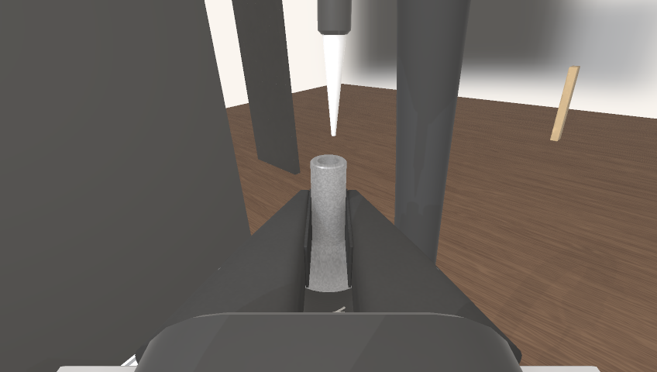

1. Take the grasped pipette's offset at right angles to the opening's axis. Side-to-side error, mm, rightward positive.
1.5 mm

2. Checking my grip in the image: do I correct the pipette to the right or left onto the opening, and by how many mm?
Left, 1.5 mm

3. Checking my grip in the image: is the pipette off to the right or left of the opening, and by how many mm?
Right, 1.5 mm
